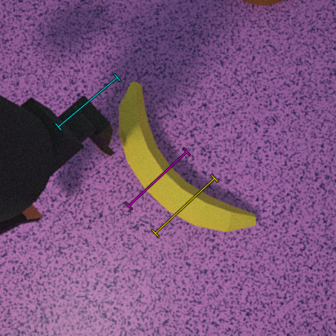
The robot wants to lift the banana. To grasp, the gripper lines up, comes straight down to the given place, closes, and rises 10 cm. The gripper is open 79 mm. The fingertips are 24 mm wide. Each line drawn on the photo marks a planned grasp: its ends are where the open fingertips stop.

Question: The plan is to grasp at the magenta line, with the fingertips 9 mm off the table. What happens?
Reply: It's held firmly, and lifts cleanly.
